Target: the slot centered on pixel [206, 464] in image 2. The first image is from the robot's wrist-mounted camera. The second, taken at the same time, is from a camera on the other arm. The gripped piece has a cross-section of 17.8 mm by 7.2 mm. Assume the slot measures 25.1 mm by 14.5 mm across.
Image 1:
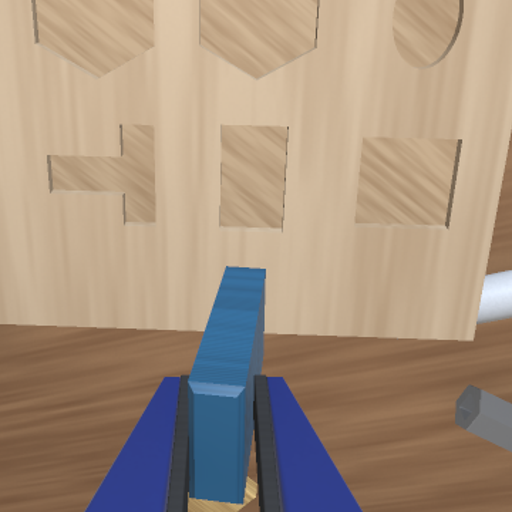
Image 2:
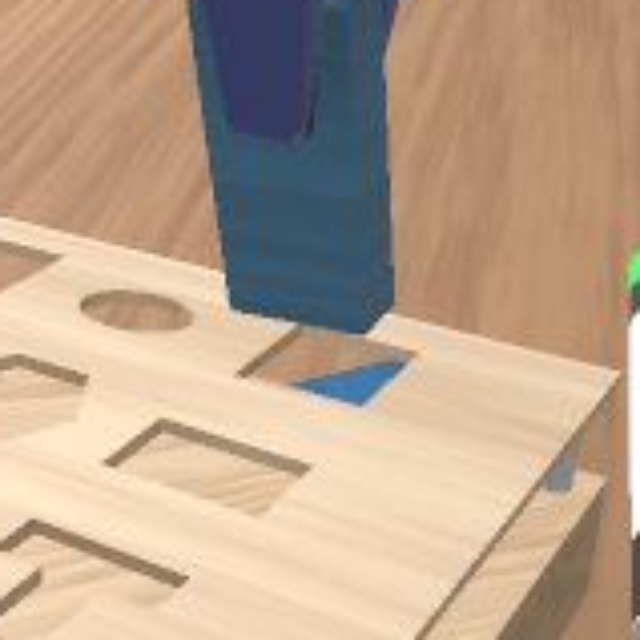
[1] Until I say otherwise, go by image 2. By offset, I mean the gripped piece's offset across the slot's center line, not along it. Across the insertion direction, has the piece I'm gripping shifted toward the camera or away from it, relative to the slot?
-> It has shifted toward the camera.
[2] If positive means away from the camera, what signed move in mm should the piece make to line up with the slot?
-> +9.5 mm
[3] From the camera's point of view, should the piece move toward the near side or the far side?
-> Toward the far side.
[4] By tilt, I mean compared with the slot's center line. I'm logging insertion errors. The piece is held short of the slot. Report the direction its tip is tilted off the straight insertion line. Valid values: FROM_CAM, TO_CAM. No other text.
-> FROM_CAM
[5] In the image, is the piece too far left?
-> No
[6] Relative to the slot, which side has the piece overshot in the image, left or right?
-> Right
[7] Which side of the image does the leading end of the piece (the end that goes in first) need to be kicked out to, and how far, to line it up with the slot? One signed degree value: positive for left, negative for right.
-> 6°
